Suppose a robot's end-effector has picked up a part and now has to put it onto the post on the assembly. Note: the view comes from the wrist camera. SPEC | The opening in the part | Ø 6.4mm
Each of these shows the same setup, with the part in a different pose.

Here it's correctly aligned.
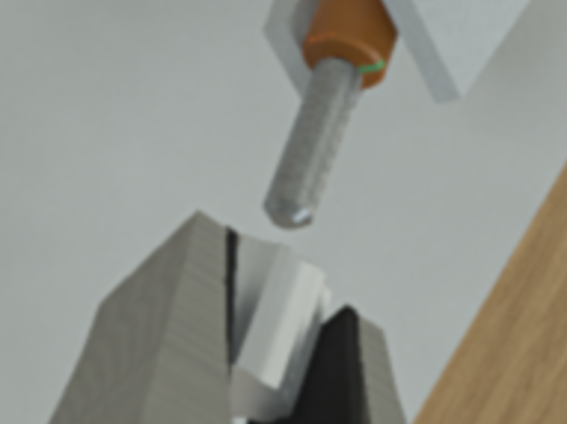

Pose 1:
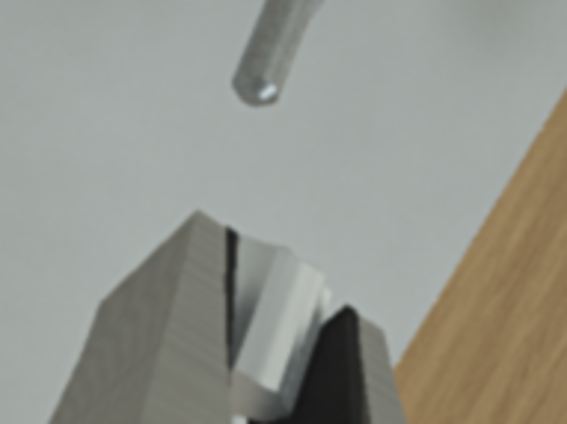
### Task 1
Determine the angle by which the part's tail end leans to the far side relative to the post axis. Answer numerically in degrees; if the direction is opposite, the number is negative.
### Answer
2
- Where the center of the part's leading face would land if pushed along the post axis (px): x=321, y=119

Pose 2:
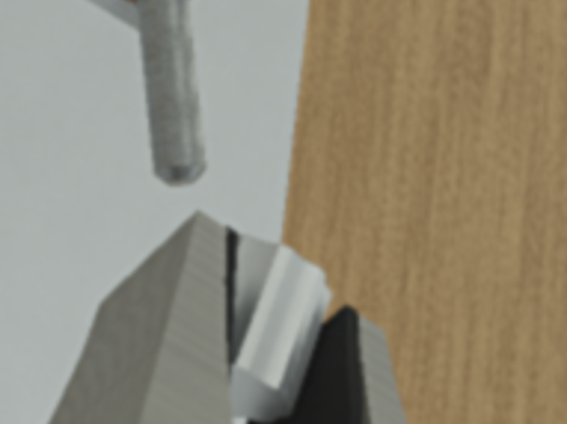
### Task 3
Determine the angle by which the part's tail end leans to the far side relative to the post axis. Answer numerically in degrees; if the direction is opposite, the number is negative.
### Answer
-20
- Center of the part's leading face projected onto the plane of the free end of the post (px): x=254, y=173

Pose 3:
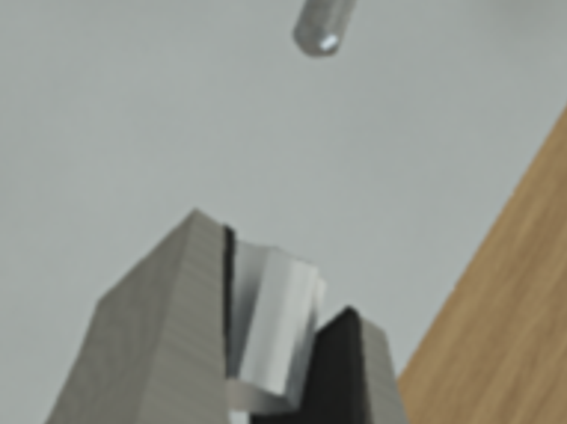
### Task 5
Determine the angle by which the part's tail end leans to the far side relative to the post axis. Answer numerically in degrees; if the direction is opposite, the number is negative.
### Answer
7
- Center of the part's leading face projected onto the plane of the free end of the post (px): x=338, y=54

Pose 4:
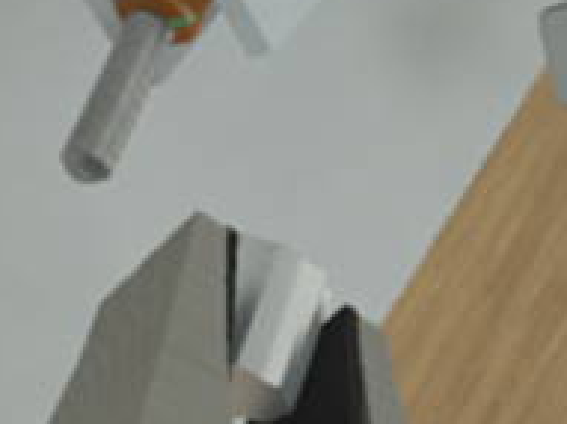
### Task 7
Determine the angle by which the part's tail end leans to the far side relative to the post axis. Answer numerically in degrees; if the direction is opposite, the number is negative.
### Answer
-1
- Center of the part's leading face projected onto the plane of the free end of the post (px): x=272, y=250

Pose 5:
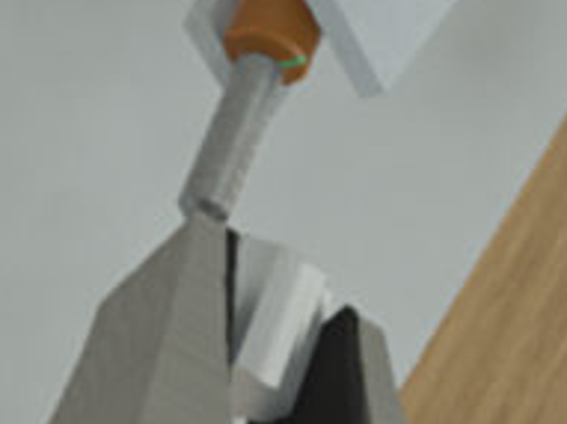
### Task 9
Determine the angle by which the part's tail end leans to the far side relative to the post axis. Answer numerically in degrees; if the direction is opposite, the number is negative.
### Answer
0
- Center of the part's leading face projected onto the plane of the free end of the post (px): x=272, y=257

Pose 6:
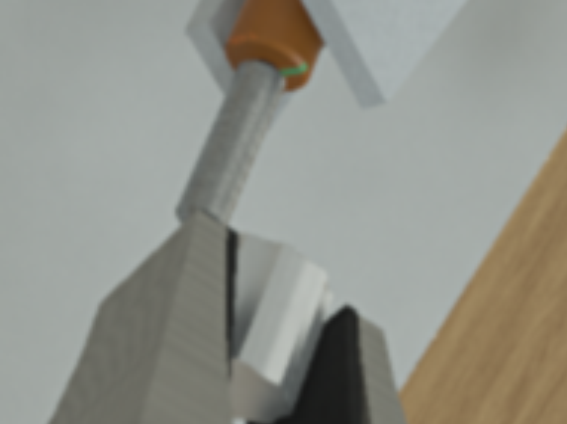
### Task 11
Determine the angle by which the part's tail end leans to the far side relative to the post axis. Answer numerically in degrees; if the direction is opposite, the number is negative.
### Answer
-5
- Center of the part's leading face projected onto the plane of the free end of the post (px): x=270, y=265

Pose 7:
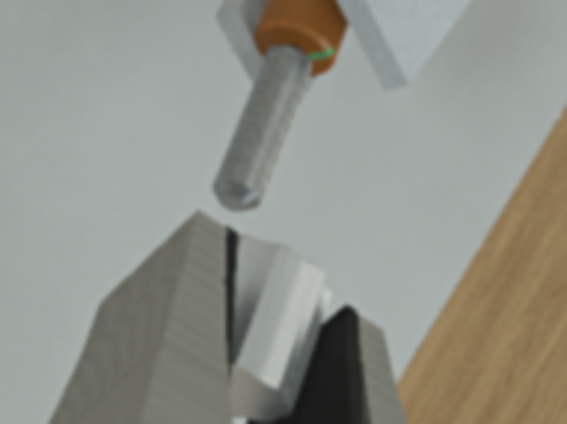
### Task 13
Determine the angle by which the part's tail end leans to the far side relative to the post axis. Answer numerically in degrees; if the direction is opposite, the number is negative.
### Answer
0
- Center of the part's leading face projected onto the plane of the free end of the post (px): x=288, y=209
